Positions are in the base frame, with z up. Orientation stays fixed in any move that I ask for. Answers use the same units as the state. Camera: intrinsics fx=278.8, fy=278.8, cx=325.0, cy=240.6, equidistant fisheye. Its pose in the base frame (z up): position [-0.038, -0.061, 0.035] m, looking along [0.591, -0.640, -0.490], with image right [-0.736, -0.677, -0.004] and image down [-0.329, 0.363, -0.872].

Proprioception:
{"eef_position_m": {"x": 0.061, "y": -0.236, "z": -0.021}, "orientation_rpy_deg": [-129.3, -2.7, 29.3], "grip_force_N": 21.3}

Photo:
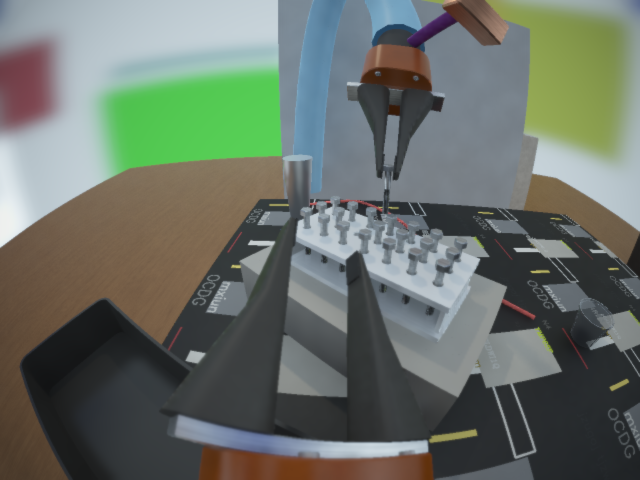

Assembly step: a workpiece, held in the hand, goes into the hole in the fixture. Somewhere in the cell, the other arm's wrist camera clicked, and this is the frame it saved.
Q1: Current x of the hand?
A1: 0.061 m
